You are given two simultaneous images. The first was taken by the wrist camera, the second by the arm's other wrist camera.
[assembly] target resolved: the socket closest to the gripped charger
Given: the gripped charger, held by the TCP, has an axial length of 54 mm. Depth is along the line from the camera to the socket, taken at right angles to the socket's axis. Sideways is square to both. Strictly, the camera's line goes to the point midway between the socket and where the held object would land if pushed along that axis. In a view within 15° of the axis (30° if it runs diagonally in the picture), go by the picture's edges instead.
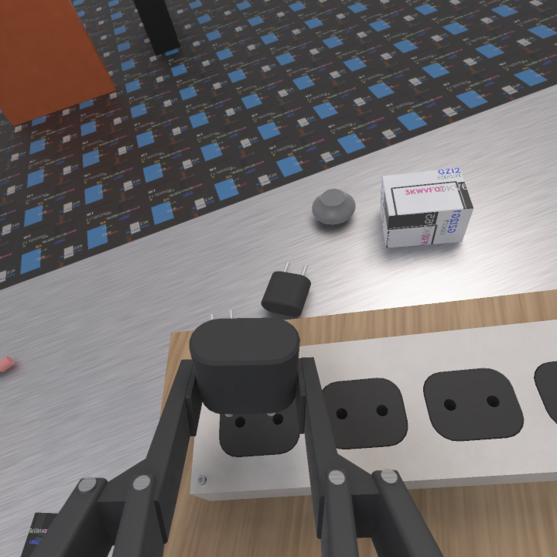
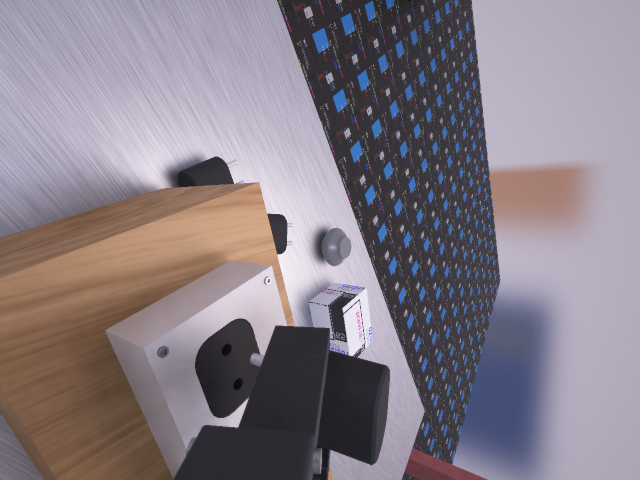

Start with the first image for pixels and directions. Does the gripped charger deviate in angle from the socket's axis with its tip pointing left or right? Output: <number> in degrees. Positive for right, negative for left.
-10.0
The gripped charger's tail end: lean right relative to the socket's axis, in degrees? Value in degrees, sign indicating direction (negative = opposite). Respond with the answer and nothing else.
10.0
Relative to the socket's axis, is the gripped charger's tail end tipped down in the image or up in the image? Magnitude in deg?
up, 12.5 degrees
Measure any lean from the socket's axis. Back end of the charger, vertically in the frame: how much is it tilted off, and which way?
12.5°, up
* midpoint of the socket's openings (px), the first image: (258, 420)
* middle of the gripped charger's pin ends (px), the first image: (250, 412)
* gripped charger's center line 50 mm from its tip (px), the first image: (245, 345)
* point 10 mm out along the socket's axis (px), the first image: (254, 414)
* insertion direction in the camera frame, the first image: [0.17, 0.55, 0.82]
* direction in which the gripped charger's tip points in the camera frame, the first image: [-0.01, 0.73, 0.69]
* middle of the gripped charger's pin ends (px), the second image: (254, 375)
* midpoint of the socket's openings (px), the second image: (232, 367)
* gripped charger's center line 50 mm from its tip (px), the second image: (371, 412)
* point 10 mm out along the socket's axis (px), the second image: (247, 373)
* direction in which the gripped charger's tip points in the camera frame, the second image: [-0.92, -0.14, 0.36]
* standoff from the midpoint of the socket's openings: 14.7 mm
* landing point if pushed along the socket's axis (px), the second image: (231, 365)
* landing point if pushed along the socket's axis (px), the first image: (257, 421)
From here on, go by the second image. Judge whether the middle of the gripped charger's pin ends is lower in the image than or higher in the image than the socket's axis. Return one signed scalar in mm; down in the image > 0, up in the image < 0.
-0.4
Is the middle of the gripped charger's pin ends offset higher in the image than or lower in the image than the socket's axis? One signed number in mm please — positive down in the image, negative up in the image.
-0.4
